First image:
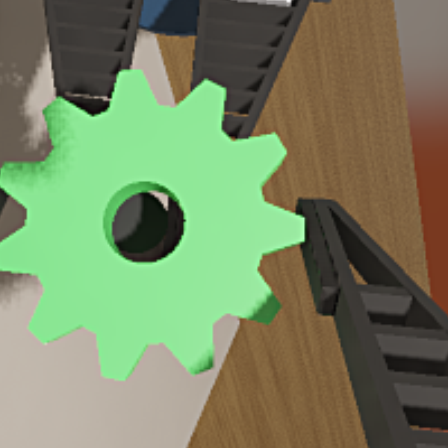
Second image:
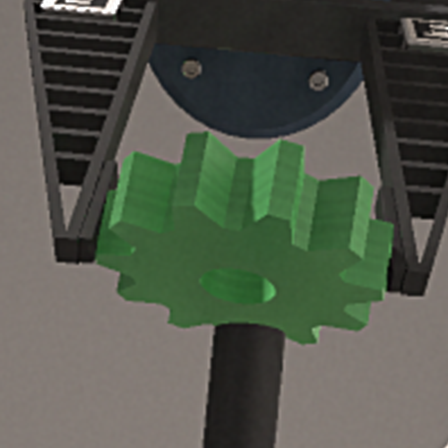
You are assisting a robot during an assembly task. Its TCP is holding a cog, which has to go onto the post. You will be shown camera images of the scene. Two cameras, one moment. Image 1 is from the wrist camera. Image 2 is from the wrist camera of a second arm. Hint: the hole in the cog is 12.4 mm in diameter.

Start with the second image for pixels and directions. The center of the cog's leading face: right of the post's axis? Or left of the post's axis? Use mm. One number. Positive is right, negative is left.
-3
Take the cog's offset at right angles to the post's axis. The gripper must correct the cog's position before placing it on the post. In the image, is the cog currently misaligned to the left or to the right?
To the left
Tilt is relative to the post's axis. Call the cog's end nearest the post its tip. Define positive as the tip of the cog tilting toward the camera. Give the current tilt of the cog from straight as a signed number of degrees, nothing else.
9
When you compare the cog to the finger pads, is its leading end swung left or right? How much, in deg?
5° left
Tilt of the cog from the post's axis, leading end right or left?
Left
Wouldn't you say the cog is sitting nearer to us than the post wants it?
No
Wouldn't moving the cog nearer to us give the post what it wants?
Yes
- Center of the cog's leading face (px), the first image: [149, 228]
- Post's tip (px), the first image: [135, 220]
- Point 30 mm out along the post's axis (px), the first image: [136, 169]
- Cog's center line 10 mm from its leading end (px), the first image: [144, 223]
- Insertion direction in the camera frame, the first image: [0.02, 0.26, 0.97]
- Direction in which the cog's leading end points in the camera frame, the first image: [0.12, 0.12, 0.99]
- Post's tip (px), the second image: [249, 332]
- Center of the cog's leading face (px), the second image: [237, 286]
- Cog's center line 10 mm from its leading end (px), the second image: [247, 231]
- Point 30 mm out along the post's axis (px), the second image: [267, 146]
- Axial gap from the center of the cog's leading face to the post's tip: 8 mm
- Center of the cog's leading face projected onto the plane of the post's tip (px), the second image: [232, 334]
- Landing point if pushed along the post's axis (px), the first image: [148, 238]
